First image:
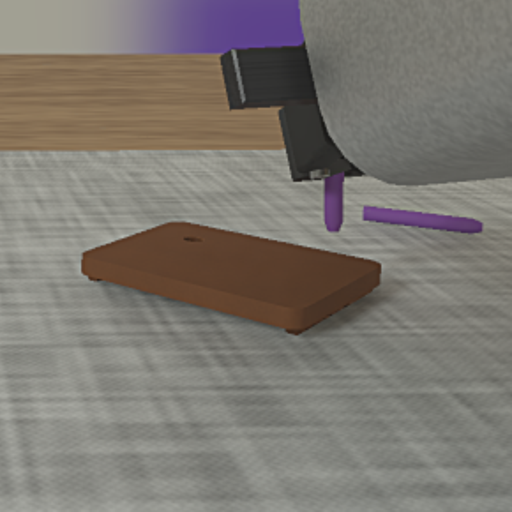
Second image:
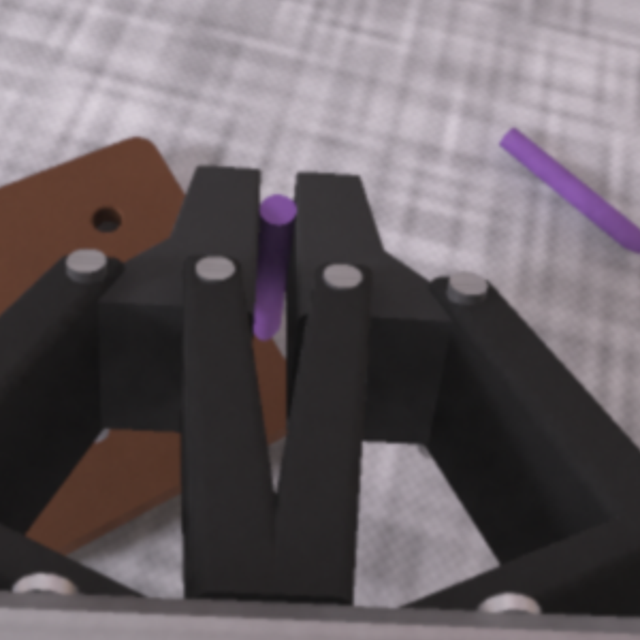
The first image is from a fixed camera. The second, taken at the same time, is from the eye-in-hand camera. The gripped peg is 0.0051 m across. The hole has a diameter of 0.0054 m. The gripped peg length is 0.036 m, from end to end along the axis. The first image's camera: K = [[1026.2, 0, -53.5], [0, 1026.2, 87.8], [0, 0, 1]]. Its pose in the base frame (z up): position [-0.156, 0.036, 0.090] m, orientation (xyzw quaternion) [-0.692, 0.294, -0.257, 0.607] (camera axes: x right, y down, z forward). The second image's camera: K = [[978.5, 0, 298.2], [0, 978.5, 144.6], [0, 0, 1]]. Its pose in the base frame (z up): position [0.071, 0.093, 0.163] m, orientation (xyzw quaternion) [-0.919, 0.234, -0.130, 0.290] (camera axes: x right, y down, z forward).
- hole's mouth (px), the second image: [107, 219]
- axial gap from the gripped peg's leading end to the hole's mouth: 6.7 mm
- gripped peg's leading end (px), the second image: [264, 331]
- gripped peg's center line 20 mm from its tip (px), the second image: [271, 269]
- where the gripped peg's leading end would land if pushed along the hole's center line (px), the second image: [261, 349]
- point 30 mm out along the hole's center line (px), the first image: [196, 137]
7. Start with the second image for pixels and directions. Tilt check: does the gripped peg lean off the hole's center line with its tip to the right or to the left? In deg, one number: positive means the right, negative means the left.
1.2
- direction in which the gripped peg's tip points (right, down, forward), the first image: [0.03, 0.99, 0.11]
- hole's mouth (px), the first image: [193, 238]
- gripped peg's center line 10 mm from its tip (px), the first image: [333, 195]
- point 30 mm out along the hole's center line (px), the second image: [97, 119]
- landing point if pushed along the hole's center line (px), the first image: [332, 254]
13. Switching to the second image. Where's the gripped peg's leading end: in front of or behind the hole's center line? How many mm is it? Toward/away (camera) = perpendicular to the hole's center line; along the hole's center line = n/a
in front, 26.1 mm
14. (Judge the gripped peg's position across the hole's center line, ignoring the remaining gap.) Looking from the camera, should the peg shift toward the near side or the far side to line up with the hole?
Far side
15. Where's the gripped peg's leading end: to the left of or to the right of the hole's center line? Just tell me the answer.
right
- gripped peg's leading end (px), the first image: [333, 231]
